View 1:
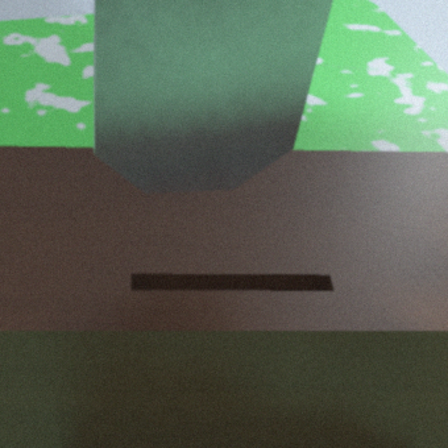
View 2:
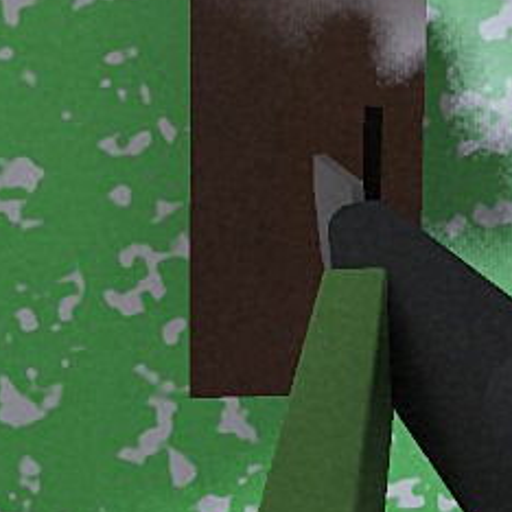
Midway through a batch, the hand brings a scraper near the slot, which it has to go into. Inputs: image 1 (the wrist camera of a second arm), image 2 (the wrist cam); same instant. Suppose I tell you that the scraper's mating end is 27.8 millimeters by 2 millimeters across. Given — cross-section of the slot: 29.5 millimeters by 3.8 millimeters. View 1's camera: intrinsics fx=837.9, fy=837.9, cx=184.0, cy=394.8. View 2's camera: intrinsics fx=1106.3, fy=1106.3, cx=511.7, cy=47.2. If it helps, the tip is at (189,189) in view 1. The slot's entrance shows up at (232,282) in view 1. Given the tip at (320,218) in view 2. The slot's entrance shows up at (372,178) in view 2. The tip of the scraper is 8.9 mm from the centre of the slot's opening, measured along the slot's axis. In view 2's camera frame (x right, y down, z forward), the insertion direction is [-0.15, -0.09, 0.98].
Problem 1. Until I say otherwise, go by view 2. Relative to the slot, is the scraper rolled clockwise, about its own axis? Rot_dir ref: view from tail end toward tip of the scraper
No
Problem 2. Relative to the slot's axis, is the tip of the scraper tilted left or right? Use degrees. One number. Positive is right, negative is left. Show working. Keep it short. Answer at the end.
Tip at (320,218)
50 mm back along its center line: (377,280)
If it were straight, that would be at (314,298)
The difference has a component of 63.1 px right
At about 6.64 px/mm, that's 63.1 / 6.64 = 9.5 mm
Its tail end leans asin(9.5 / 50) = 11° that way, so its tip points left
So: -11
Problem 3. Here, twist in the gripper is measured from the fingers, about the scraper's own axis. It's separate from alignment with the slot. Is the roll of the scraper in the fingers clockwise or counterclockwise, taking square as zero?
Counterclockwise
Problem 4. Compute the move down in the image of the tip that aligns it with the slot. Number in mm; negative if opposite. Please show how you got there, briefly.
Tip at (320,218), slot at (372,178)
Gap along the axis ≈ 8.9 mm
Pushed straight in, it lands at (320,208)
Its miss has a component of 28.5 px down in the image
Scale that way ≈ 4.82 px/mm
Offset = 28.5 / 4.82 = 5.9 mm
So: -5.9
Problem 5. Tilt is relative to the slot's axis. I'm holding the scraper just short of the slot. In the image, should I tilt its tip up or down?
Up
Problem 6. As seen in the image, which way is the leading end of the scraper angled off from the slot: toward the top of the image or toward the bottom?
bottom
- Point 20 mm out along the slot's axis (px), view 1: (245,161)
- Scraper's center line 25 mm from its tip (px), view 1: (210,37)
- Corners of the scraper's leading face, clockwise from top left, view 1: (144,188), (232,185), (233,189), (145,193)
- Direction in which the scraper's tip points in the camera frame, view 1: [-0.10, 0.52, 0.85]
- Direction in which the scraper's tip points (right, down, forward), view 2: [-0.34, -0.04, 0.94]
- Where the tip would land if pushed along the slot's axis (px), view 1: (186,239)
